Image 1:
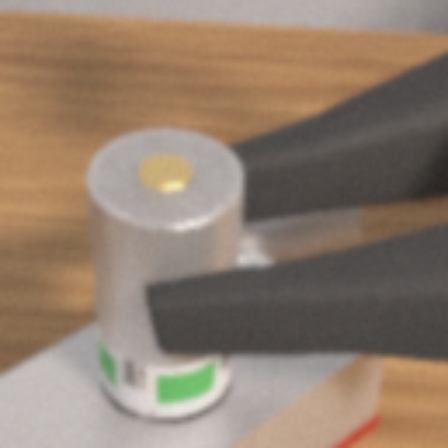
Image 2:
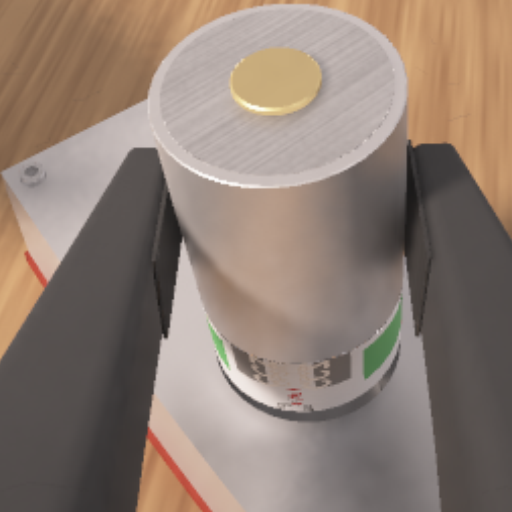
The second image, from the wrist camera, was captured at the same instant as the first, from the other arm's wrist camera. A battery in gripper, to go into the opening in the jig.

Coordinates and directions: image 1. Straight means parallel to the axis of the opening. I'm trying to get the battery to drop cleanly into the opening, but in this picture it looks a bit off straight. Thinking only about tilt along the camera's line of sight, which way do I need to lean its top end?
Away from the camera
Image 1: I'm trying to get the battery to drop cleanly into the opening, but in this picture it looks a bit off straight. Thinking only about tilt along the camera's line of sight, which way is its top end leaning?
Toward the camera
